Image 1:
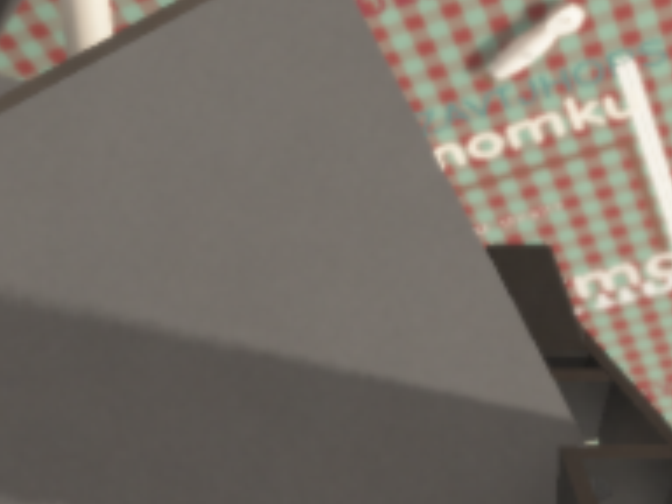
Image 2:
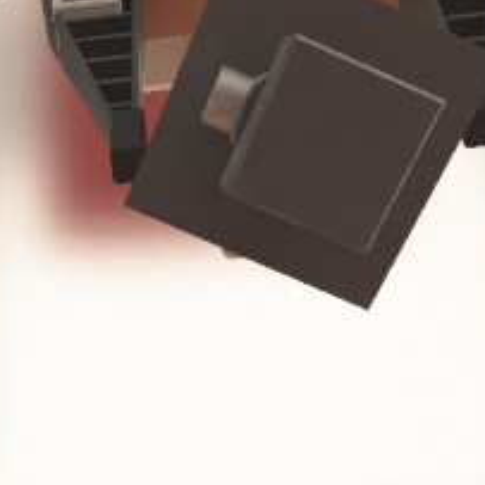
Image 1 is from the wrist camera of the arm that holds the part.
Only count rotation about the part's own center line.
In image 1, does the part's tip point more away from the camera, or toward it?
away

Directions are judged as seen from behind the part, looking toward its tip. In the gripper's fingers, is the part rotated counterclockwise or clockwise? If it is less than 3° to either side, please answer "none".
counterclockwise

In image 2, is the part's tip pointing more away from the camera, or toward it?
toward

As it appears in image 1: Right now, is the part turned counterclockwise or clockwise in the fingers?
counterclockwise
